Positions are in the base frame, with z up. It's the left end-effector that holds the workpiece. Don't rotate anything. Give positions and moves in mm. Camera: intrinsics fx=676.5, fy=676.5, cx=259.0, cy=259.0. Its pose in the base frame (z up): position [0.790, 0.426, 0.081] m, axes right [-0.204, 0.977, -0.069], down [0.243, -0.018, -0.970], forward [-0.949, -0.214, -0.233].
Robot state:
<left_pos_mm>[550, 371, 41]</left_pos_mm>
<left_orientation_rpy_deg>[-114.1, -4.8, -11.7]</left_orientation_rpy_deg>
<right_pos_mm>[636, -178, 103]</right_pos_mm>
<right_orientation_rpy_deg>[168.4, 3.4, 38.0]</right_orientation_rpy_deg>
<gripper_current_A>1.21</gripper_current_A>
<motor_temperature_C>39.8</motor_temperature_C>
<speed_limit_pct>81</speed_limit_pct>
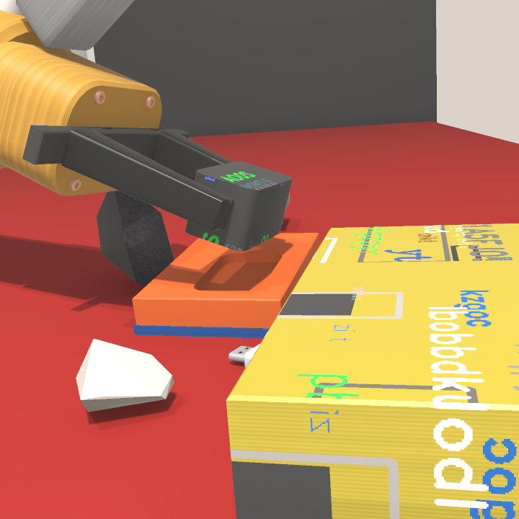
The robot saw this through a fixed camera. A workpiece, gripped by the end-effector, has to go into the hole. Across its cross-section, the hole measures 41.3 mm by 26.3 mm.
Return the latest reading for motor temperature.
39.8 C
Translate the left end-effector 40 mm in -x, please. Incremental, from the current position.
[-40, 0, 0]
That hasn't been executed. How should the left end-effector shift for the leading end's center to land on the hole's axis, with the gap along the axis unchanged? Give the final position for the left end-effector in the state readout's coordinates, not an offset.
[548, 371, 41]
